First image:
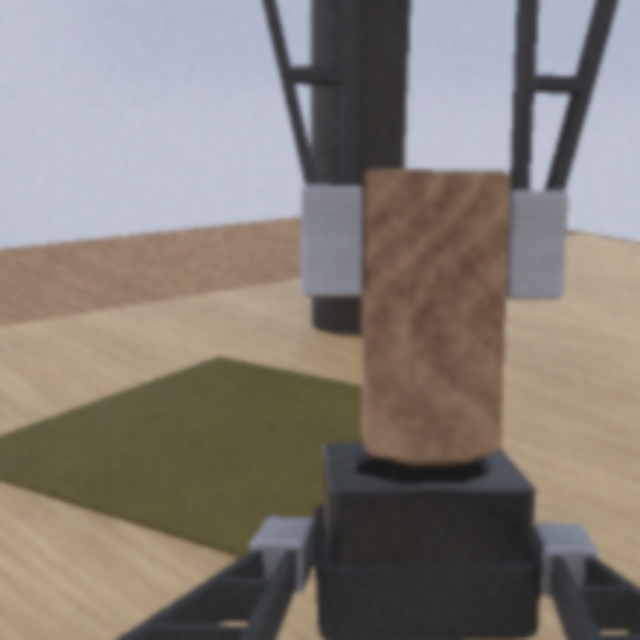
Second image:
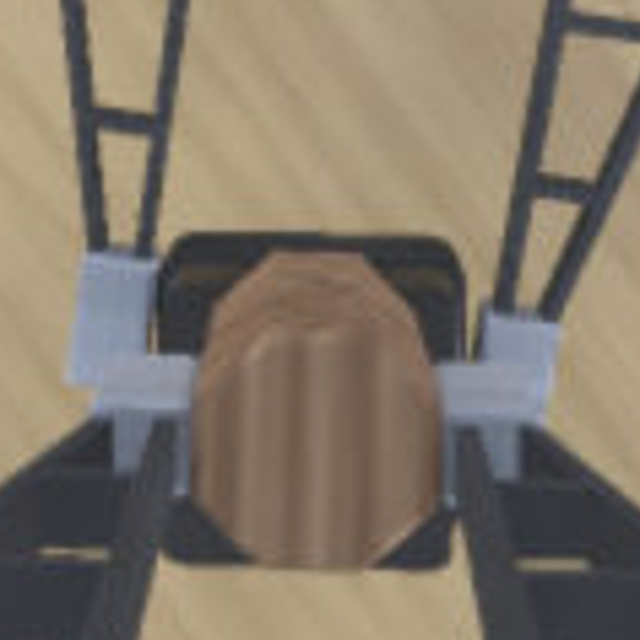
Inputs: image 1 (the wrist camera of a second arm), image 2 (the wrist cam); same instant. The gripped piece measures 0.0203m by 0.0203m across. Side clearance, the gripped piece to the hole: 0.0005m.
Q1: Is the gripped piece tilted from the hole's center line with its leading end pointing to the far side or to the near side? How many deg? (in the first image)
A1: far side, 2°

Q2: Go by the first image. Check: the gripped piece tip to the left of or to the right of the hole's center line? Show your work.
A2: Leading end at (430, 446), hole at (422, 464)
Gap along the axis ≈ 5.6 mm
Pushed straight in, it lands at (429, 481)
Its miss has a component of 7.6 px right
Scale that way ≈ 6.28 px/mm
Offset = 7.6 / 6.28 = 1.2 mm
So: right

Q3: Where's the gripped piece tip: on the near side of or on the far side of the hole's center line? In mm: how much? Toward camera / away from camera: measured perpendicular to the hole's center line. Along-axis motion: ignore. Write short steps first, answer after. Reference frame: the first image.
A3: The first image: leading end at (430, 446), hole at (422, 464)
The second image: leading end at (312, 347), hole at (308, 429)
Let g be the gap along the axis, d the offset away from the first image's camera, and s the offset to the right in the first image
s ≈ 1.2 mm
In the first image it looks 2.8 mm out along the axis: 0.97 g + 0.25 d = 2.8
In the second image it looks -8.5 mm out along the axis: 0.28 g + 0.95 d - 0.12 s = -8.5
Solving: g = 5.6 mm, d = -10.4 mm
So: near side, 10.4 mm
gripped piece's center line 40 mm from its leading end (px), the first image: (434, 176)
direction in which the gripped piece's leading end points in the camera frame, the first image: [-0.01, 0.97, 0.25]
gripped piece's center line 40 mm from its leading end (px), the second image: (317, 452)
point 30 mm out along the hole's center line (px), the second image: (305, 523)
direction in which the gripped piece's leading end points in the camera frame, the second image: [0.01, -0.13, 0.99]
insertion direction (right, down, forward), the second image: [0.03, -0.16, 0.99]
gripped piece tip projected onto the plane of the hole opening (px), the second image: (312, 335)

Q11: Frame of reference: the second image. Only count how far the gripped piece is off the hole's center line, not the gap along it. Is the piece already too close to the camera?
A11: Yes
